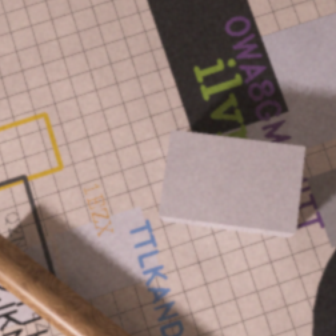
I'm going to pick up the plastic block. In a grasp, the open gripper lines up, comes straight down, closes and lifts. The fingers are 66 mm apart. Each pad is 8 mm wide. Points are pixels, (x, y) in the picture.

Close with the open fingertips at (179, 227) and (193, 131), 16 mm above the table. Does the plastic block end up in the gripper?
Yes
